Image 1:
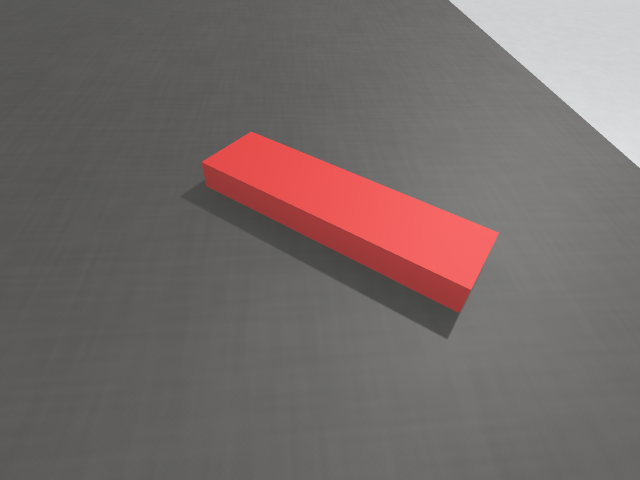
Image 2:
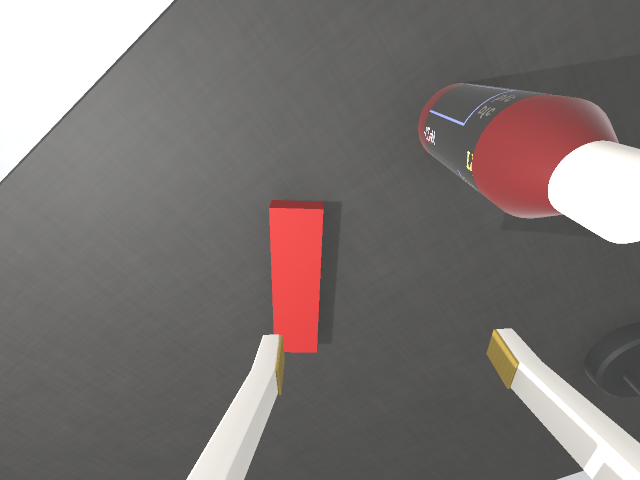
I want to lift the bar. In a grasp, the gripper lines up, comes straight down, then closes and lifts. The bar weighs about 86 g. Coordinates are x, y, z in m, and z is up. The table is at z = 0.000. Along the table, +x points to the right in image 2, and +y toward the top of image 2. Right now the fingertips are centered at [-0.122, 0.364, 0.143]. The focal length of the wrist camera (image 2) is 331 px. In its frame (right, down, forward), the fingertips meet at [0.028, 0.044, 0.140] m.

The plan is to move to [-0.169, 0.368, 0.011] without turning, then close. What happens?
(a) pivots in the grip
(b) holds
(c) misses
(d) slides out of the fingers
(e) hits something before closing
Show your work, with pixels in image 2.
Open fingertips: [236, 213] and [349, 211]
Their height above the table: 0.011 m
Way in: clear.
The fingers overlap it by 0.005 m from their tips.
Width at the pads: 0.040 m
Once gripped, the pads press on it head-on.
Weight: about 86 g
Center of mass: [296, 283], 0.069 m horizontally from the middle of where it's gripped
The pads can hold that.
Answer: b
